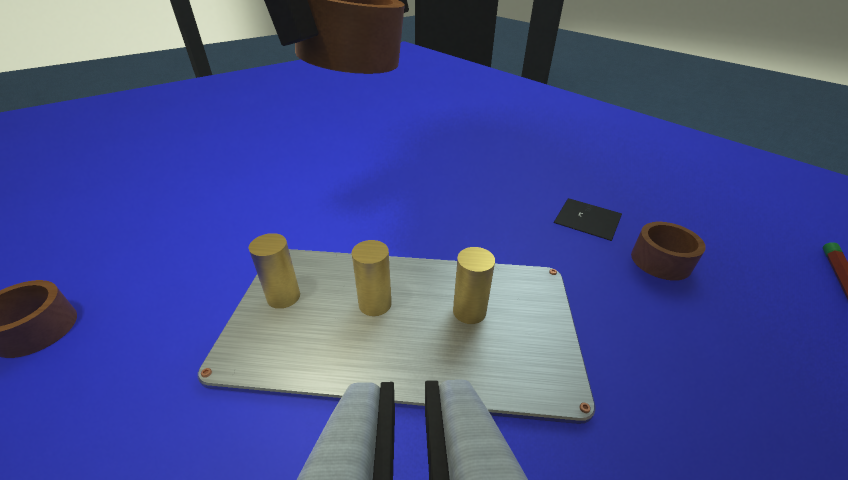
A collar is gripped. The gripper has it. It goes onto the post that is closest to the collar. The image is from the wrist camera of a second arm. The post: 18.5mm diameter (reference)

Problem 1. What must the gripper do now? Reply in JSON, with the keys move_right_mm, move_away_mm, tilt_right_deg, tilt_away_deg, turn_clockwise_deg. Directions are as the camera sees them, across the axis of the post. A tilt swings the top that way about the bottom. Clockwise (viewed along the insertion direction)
{"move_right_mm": 1.2, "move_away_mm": -1.2, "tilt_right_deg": -8, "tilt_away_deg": 0, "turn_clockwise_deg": 0}

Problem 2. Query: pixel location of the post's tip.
(370,251)

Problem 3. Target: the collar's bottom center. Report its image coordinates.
(348,58)

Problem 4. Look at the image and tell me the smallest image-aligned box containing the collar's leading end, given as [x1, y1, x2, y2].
[295, 45, 398, 74]

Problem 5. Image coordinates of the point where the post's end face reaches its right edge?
(388,249)

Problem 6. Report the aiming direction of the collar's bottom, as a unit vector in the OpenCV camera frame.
[-0.14, 0.78, 0.61]

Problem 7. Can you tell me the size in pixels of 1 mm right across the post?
2.0

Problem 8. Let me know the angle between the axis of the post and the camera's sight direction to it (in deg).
50 deg

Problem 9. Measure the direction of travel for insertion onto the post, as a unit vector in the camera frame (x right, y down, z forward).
[-0.01, 0.77, 0.64]

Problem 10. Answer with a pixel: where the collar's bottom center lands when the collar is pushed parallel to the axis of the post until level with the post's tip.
(367,250)

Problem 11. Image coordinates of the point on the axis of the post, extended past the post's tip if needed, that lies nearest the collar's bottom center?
(351,59)

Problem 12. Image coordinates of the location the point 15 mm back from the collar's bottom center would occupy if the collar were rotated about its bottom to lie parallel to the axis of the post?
(343,10)
